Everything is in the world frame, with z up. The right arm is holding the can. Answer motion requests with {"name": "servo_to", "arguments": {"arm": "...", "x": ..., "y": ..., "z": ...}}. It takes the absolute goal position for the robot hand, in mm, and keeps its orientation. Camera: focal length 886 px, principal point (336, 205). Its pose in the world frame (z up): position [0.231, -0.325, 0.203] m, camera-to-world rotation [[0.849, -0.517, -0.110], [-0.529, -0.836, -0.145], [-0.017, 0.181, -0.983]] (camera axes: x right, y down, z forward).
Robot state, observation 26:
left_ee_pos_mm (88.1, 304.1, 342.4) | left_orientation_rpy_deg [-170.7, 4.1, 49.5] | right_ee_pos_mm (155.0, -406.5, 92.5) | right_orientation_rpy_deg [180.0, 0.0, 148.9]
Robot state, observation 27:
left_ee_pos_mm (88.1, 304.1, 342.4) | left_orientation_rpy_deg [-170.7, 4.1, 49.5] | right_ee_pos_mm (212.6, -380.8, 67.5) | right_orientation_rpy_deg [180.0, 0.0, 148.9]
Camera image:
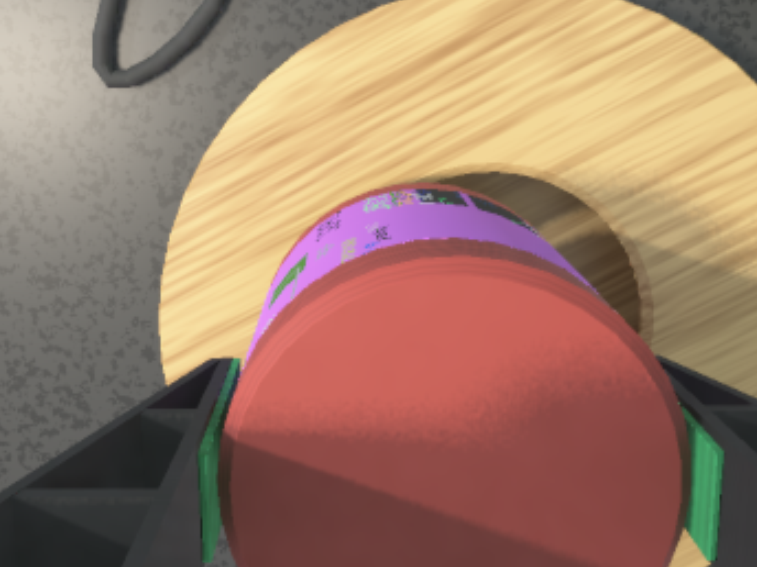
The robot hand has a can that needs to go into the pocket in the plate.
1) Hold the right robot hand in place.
{"name": "servo_to", "arguments": {"arm": "right", "x": 212.6, "y": -380.8, "z": 67.5}}

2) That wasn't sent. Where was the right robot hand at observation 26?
(155.0, -406.5, 92.5)

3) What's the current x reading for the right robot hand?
212.6
